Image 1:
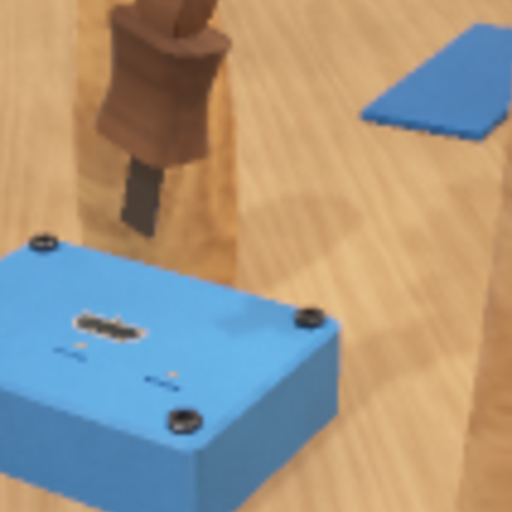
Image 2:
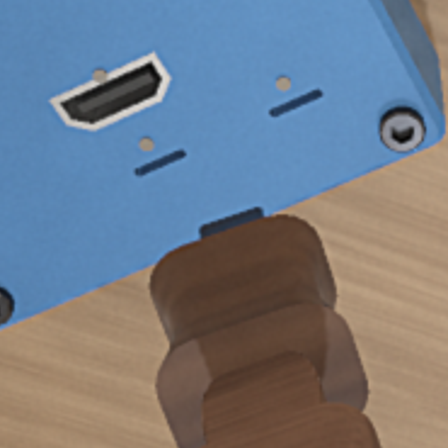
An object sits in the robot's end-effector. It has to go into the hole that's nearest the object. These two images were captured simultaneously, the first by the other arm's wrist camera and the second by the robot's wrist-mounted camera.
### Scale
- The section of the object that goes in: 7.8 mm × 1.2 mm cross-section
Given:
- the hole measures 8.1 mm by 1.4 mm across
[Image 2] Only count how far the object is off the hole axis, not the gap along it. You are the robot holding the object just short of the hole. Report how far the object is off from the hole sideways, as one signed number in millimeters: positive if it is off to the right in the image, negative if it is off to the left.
-6.2 mm
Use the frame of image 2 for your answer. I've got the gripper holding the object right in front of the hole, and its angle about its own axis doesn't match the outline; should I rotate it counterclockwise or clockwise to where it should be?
Rotate it 12° counterclockwise.
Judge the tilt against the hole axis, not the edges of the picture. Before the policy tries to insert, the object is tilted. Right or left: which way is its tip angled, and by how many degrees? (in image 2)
Left, 9 degrees
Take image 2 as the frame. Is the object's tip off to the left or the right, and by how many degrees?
The left, 9°
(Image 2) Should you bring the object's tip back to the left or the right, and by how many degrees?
The right, 9°
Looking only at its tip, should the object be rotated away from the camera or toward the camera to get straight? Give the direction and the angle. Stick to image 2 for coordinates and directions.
Toward the camera, 9°
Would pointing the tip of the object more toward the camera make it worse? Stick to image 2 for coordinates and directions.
No
